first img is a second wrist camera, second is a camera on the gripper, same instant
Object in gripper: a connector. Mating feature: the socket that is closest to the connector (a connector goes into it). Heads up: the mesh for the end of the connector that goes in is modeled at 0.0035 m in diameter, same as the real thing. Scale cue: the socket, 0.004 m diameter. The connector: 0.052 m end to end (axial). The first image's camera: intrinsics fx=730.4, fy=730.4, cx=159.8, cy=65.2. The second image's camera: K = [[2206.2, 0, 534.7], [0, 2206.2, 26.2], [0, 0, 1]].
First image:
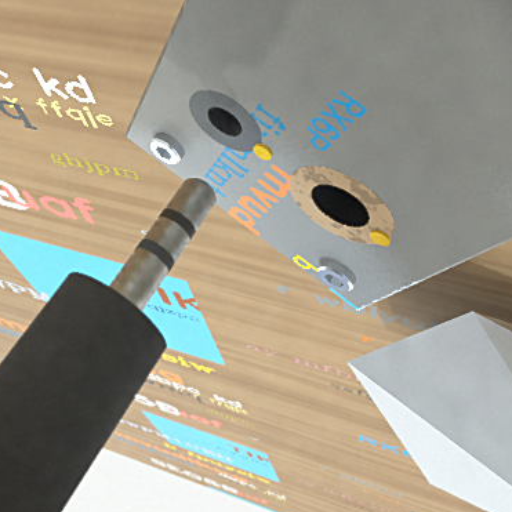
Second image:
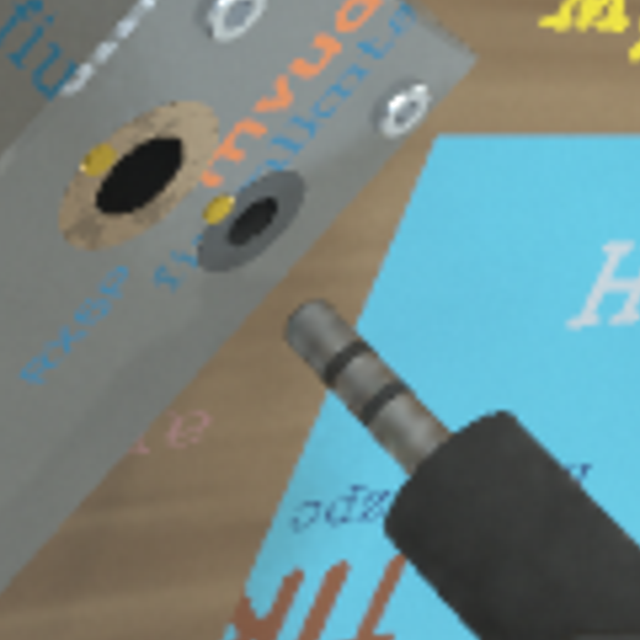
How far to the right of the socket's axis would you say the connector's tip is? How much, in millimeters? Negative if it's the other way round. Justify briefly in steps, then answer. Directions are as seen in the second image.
Tip at (302, 315), socket at (251, 221)
Gap along the axis ≈ 7.9 mm
Pushed straight in, it lands at (223, 230)
Its miss has a component of 26.8 px to the left
Scale that way ≈ 16.18 px/mm
Offset = 26.8 / 16.18 = 1.7 mm
=> -1.7
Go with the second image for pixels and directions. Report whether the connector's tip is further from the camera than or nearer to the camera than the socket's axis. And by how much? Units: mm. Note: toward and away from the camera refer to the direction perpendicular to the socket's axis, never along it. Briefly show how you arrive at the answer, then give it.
The second image: tip at (302, 315), socket at (251, 221)
The first image: tip at (203, 187), socket at (224, 121)
Let g be the gap along the axis, d the offset away from the second image's camera, and s the offset to the right in the second image
s ≈ -1.7 mm
In the second image it looks 6.2 mm out along the axis: 0.89 g + 0.46 d = 6.2
In the first image it looks 2.0 mm across the axis (right is positive): -0.98 d - 0.2 s = 2.0
Solving: g = 7.8 mm, d = -1.7 mm
=> 1.7 mm nearer
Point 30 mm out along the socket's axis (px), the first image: (31, 381)
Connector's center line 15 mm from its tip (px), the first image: (109, 322)
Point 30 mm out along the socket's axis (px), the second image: (570, 563)
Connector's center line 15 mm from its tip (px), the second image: (461, 488)
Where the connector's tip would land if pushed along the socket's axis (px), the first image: (245, 128)
